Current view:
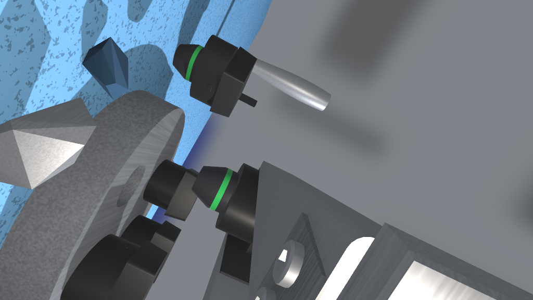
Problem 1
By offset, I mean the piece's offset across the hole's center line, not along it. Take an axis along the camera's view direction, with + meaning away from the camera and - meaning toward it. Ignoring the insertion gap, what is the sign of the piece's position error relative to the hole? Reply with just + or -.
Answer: -
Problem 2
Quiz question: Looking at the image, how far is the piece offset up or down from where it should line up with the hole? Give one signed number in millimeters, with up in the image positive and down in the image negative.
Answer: +17 mm
